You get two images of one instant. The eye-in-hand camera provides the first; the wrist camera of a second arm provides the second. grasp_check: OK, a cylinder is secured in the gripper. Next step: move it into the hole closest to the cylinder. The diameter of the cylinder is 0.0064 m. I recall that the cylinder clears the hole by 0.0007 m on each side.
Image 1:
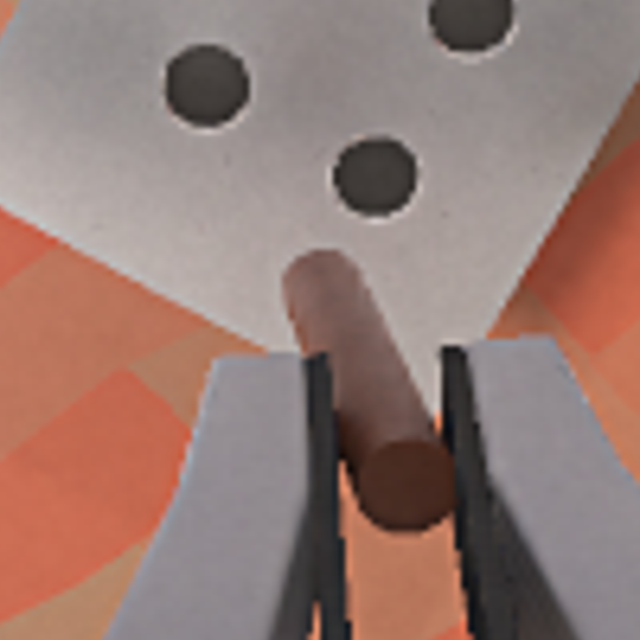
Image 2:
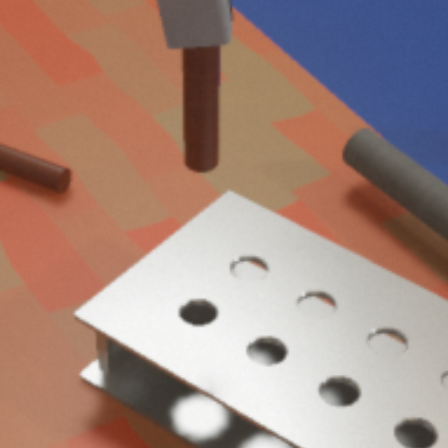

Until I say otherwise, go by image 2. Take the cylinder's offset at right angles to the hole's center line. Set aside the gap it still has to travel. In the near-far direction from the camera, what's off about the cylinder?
It's too far from the camera.
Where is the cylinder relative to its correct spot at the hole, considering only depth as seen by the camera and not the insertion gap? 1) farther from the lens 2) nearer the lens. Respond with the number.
1
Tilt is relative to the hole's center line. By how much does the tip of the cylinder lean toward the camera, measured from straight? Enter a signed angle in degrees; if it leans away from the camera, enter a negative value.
-5.3°
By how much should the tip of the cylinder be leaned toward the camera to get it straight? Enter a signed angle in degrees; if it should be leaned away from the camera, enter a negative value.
5.3°
